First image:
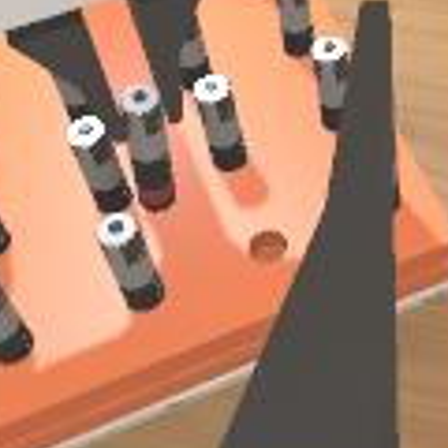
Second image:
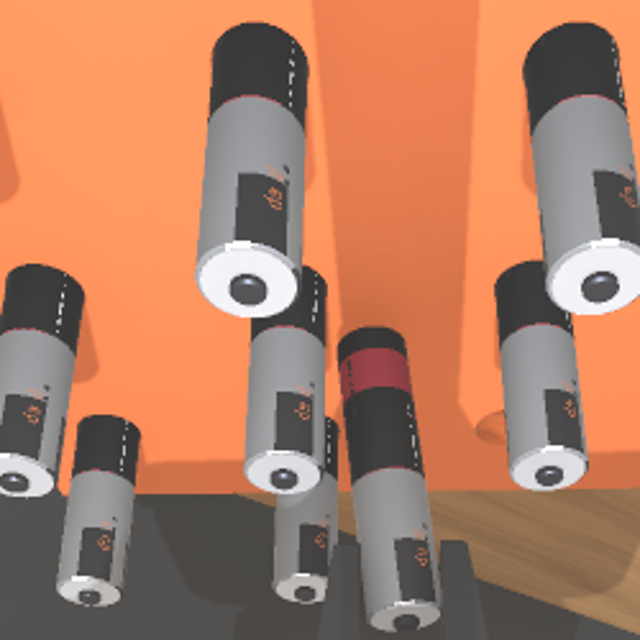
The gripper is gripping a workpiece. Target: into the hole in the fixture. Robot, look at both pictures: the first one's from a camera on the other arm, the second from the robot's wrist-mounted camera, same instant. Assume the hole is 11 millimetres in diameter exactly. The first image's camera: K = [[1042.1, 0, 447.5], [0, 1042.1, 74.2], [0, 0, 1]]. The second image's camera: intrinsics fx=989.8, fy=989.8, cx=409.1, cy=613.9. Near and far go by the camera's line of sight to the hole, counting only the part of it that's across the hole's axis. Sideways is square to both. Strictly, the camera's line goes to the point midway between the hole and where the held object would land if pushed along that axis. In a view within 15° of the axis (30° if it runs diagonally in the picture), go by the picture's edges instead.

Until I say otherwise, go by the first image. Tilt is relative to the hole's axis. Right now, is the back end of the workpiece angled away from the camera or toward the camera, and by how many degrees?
Toward the camera, 3.0 degrees

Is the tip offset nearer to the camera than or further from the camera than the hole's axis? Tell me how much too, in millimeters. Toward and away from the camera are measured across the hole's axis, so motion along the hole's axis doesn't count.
Further, 25.6 mm

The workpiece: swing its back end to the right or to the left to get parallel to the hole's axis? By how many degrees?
Left, 5.8°

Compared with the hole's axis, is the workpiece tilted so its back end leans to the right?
Yes
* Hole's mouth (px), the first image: [267, 246]
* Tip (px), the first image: [157, 197]
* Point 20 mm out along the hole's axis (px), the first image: [257, 204]
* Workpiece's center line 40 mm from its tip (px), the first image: [141, 108]
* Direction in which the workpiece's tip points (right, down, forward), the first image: [-0.10, 0.66, 0.74]
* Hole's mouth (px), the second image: [506, 428]
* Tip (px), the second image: [370, 346]
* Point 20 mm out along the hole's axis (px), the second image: [513, 527]
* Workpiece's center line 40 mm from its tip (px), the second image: [402, 591]
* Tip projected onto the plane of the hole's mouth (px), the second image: [370, 326]
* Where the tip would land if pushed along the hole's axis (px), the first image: [160, 205]

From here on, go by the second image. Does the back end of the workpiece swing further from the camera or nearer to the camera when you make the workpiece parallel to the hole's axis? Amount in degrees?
Nearer, 3.7°
